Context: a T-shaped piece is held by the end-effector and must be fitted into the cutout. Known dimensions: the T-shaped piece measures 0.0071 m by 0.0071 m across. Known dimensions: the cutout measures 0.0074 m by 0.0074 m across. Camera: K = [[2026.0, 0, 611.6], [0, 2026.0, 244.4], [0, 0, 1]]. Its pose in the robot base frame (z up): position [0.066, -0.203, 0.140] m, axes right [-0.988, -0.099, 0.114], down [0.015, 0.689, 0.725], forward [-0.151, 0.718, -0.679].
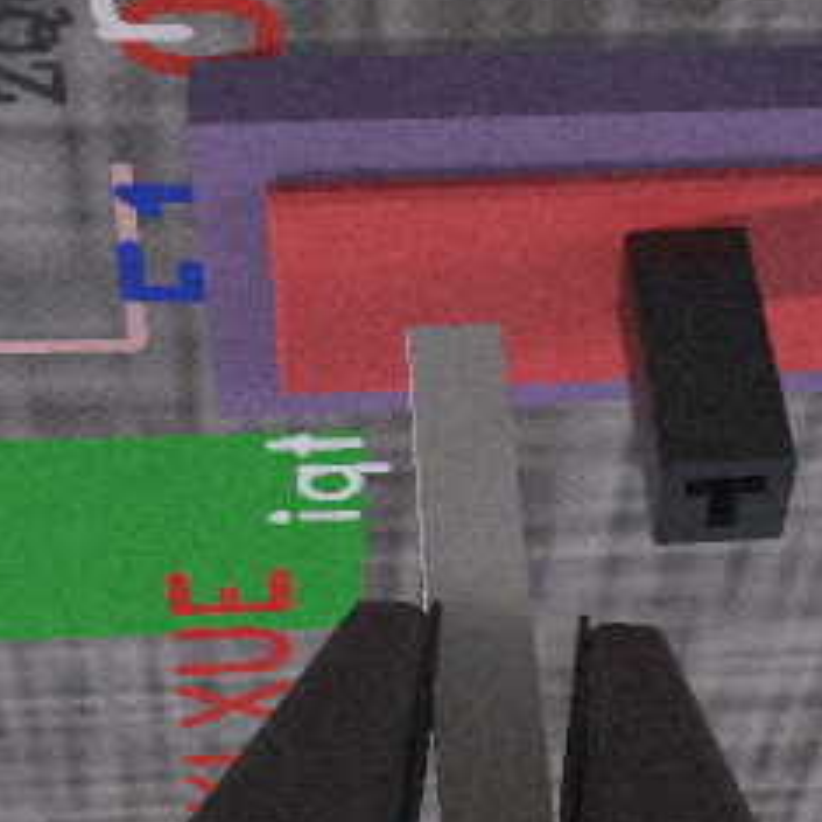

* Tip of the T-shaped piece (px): (452, 354)
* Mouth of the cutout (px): (723, 502)
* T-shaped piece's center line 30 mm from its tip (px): (481, 687)
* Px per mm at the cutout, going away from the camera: 6.6
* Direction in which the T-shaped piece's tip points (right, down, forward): [-0.12, -0.72, 0.68]
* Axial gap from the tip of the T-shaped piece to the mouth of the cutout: 0.2 mm
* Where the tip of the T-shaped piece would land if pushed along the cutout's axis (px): (452, 353)
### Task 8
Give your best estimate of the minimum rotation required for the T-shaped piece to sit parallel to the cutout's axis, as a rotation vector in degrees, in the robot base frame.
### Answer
[0, 0, 0]
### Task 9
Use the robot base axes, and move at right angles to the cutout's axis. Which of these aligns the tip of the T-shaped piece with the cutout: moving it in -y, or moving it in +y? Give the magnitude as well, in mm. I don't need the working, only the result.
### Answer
+y, 21.1 mm
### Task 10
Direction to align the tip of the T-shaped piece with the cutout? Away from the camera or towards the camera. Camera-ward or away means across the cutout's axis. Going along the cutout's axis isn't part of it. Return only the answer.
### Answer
Away
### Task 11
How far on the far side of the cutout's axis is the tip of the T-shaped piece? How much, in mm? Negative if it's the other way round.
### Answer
-25.2
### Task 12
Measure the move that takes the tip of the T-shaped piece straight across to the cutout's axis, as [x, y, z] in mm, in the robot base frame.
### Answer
[-24.8, 21.1, 0.0]
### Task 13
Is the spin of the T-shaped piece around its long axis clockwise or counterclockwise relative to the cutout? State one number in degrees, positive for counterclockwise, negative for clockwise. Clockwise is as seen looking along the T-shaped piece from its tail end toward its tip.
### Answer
-1
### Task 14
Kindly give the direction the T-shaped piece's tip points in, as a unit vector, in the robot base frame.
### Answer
[0.00, 0.00, -1.00]
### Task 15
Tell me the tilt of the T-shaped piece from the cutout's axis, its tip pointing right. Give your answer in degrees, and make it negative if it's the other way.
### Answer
0
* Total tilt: 0°
